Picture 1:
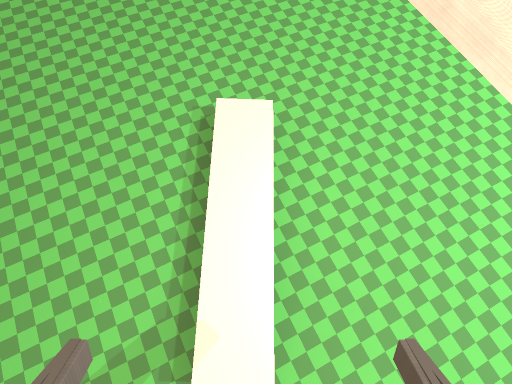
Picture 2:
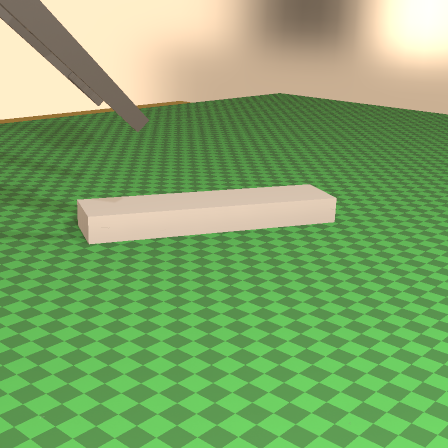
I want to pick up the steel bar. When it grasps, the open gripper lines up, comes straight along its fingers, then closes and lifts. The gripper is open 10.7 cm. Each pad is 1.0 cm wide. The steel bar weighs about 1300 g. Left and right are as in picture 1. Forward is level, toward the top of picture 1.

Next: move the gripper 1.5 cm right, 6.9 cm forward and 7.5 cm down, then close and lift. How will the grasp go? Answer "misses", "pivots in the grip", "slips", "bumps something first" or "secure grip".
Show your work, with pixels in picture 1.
Open fingertips: (190, 220) and (346, 222)
Their height above the table: 1.3 cm
Way in: clear.
The fingers overlap it by 1.5 cm from their tips.
Width at the pads: 4.4 cm
Once gripped, the pads press on it head-on.
Weight: about 1300 g
Center of mass: (240, 220)
The pads can hold that.
Answer: secure grip

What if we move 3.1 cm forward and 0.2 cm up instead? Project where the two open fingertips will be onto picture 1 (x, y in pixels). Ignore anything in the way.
(106, 256) and (382, 258)

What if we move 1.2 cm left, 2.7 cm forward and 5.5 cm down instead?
(129, 281) and (319, 282)

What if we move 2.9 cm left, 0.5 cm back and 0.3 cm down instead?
(5, 363) and (312, 362)

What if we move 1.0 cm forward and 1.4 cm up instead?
(74, 317) and (410, 318)

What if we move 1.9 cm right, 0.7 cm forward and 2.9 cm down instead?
(168, 323) and (402, 324)
